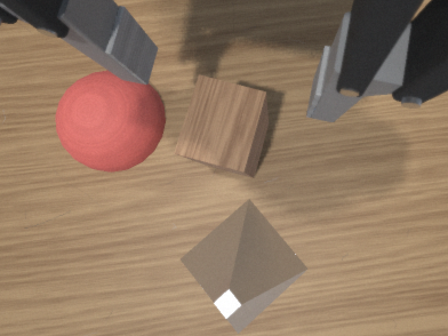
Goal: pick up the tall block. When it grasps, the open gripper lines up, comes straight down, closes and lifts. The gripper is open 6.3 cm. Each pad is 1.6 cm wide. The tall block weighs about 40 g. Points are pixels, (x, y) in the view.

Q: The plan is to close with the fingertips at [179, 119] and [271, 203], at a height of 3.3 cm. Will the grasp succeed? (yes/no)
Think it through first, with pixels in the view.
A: Way in: clear.
The fingers overlap it by 3.5 cm from their tips.
Width at the pads: 3.4 cm
Once gripped, the pads press on it about 15° from head-on.
Weight: about 40 g
Center of mass: [231, 135], 1.2 cm horizontally from the middle of where it's gripped
The pads can hold that.
Answer: yes
